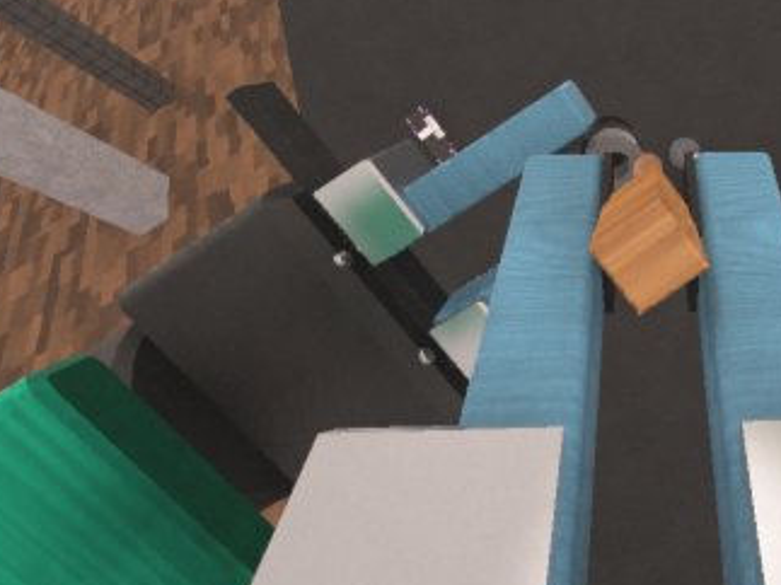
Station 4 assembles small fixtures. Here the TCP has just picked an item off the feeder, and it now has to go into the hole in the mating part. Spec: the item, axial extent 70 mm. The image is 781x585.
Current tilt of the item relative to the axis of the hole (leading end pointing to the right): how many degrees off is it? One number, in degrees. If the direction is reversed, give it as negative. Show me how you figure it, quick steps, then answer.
Leading end at (648, 166)
50 mm back along its center line: (648, 217)
If it were straight, that would be at (681, 222)
The difference has a component of 32.4 px to the left
At about 6.79 px/mm, that's 32.4 / 6.79 = 4.8 mm
Its rear end leans asin(4.8 / 50) = 6° that way, so its leading end points to the right
Answer: 6

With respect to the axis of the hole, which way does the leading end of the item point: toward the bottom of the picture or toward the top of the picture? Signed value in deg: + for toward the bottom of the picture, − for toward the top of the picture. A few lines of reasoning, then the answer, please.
Leading end at (648, 166)
50 mm back along its center line: (648, 217)
If it were straight, that would be at (681, 222)
The difference has a component of 5.5 px toward the top of the picture
At about 6.63 px/mm, that's 5.5 / 6.63 = 0.8 mm
Its rear end leans asin(0.8 / 50) = 1° that way, so its leading end points toward the bottom of the picture
Answer: 1

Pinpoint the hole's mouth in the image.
(615, 165)

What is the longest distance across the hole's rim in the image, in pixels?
28 px

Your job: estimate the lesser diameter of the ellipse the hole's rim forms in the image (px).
28 px

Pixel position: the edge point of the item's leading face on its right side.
(661, 166)

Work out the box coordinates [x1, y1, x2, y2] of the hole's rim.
[601, 151, 629, 179]

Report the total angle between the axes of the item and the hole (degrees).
6 degrees
